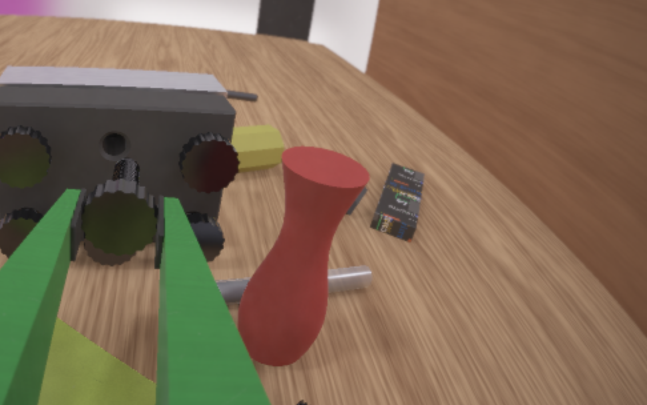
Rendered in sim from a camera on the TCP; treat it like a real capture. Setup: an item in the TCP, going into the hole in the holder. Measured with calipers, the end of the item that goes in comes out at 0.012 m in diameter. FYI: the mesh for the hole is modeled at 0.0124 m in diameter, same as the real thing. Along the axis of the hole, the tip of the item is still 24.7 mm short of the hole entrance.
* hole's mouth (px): [114, 146]
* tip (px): [127, 169]
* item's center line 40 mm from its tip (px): [120, 215]
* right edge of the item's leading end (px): [139, 168]
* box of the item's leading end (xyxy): [114, 157, 139, 180]
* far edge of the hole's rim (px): [116, 157]
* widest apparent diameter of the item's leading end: 25 px
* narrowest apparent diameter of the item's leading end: 23 px
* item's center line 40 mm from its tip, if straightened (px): [133, 215]
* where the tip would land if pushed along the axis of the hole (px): [124, 147]
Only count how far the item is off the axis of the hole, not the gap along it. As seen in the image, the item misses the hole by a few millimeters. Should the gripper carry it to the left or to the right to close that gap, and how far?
To the left, 4.6 mm
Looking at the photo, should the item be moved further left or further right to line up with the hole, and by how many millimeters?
Further left, 4.6 mm
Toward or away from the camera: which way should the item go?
Toward the camera
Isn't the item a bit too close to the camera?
No
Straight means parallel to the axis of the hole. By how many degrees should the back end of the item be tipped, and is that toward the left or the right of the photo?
7°, toward the right.
